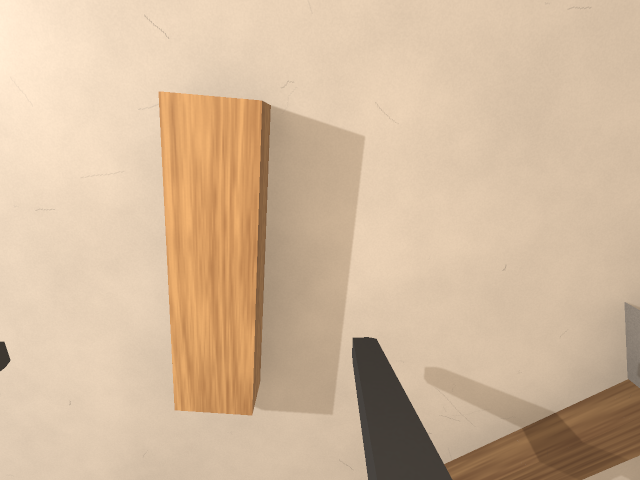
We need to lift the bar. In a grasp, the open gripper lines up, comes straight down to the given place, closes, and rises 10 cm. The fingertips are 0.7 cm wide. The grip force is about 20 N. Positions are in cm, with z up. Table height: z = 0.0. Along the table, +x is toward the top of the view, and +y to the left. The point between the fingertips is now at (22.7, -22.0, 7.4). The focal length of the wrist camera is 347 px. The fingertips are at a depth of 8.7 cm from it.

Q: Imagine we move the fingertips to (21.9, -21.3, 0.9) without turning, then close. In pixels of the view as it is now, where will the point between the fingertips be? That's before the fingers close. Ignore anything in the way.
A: (221, 276)

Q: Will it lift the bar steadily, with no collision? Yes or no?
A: Yes
